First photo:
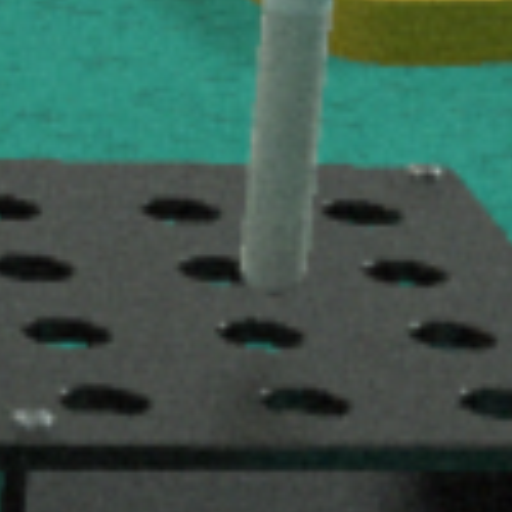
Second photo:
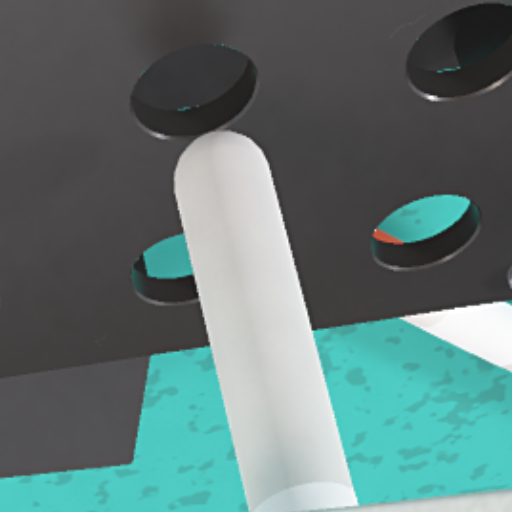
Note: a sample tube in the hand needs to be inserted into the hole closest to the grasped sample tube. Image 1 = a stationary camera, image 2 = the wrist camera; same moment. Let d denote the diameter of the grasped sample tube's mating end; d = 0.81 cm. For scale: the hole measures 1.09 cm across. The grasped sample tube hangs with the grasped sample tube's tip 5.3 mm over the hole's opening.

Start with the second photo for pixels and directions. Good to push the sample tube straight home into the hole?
Yes. It's lined up and straight, so push it straight in.
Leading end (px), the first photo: (271, 293)
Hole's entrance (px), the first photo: (261, 333)
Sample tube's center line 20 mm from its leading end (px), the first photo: (285, 136)
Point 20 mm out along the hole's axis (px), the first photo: (275, 177)
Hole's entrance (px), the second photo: (194, 94)
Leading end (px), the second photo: (213, 144)
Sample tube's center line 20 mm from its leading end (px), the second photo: (260, 337)
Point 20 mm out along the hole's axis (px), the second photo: (240, 281)
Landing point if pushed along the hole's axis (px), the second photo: (201, 96)
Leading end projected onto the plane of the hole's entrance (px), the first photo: (267, 335)
